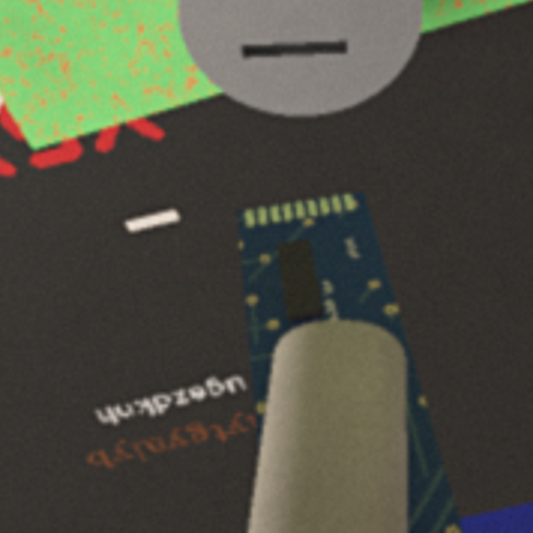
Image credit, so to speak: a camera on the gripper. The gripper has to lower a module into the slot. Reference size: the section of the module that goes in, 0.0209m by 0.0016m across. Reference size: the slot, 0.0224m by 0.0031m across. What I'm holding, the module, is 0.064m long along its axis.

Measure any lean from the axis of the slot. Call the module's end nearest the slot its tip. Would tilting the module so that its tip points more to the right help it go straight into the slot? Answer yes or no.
yes
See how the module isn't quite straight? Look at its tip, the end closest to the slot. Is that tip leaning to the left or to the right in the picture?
Left
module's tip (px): [301, 204]
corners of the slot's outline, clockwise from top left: [240, 45], [347, 40], [347, 53], [242, 57]
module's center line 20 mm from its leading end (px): [318, 297]
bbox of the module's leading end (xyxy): [236, 190, 363, 218]
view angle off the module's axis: 41°
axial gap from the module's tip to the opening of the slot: 46.5 mm
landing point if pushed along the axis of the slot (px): [307, 49]
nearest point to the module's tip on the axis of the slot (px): [284, 204]
